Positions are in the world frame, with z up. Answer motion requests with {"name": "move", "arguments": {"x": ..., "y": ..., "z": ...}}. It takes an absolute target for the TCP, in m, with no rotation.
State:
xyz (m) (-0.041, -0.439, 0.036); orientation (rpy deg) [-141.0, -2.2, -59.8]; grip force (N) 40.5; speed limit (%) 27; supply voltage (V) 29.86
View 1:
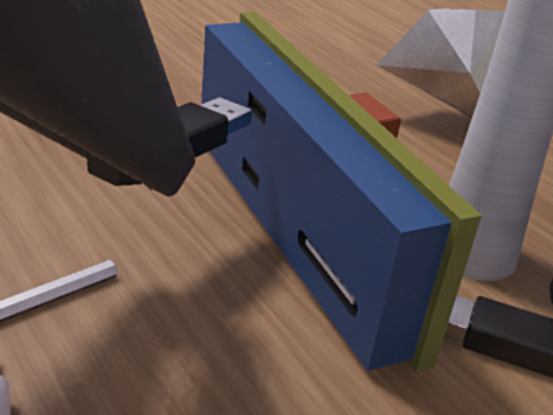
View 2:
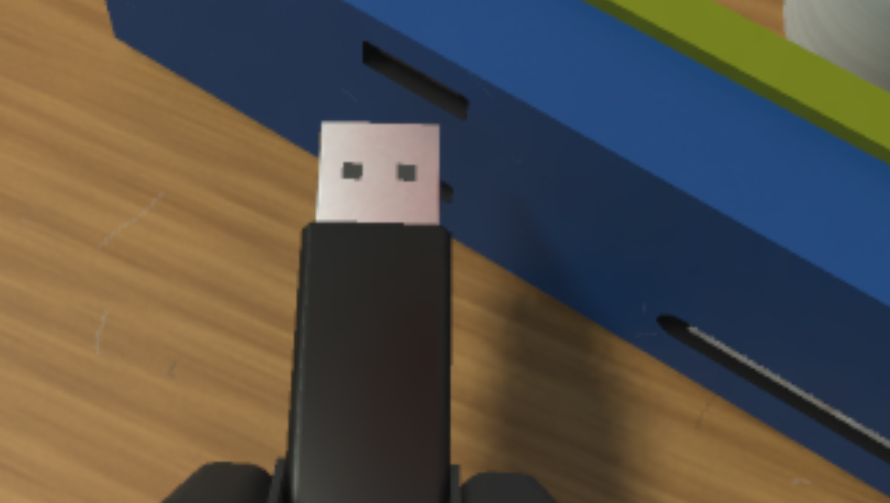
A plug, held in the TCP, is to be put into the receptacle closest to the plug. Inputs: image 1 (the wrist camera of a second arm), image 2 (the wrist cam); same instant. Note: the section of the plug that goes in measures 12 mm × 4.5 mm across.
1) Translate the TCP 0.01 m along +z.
{"name": "move", "arguments": {"x": -0.041, "y": -0.439, "z": 0.046}}
